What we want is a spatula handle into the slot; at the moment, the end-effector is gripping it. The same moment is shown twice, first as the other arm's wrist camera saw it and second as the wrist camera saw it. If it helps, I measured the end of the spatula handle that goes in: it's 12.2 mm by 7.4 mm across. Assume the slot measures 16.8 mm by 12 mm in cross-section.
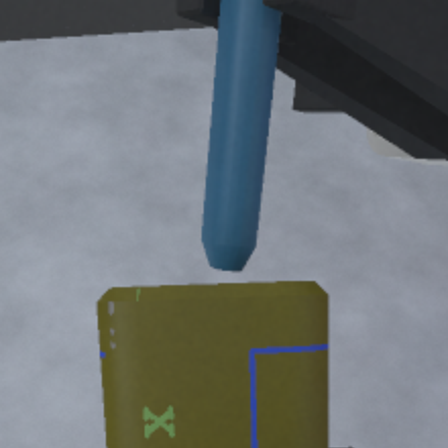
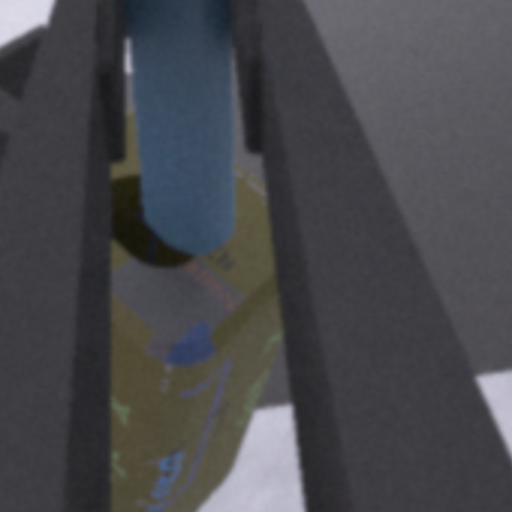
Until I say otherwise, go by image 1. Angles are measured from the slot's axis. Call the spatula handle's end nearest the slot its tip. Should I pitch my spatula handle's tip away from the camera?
No.
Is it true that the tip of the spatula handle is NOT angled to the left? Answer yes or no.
no
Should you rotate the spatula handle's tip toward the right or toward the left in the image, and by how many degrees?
Toward the right, 8°
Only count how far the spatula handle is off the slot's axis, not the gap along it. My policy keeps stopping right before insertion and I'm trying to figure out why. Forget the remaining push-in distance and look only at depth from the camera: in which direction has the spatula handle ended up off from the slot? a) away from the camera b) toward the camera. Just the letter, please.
a
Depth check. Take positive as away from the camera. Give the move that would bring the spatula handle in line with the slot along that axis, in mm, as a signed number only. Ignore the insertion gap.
-6.9
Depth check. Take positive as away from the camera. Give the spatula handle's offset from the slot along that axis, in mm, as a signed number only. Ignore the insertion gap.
+6.9
